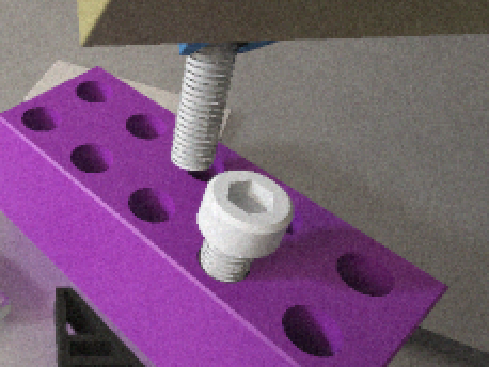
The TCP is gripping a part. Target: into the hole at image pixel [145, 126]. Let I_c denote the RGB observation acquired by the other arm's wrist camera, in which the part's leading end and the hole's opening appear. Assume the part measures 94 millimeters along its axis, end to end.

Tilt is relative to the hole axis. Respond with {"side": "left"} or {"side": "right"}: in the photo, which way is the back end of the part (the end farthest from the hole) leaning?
{"side": "left"}
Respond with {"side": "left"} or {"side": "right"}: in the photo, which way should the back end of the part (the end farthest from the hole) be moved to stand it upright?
{"side": "right"}
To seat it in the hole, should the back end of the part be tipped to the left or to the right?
right
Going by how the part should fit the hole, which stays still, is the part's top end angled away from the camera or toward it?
The top end is angled 9 degrees away from the camera.
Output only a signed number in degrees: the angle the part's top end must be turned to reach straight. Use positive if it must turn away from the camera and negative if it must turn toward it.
-9
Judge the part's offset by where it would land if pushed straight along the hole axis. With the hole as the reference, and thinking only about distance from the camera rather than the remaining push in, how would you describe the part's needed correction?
Further from the camera
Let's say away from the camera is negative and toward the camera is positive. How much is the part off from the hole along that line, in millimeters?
+30.2 mm
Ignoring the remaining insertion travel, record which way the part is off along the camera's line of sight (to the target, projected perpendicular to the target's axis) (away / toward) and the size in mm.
Toward, 30.2 mm
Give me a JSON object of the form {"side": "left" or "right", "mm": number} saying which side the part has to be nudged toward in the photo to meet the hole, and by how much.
{"side": "left", "mm": 25.5}
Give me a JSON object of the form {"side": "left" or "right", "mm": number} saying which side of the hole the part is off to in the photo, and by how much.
{"side": "right", "mm": 25.5}
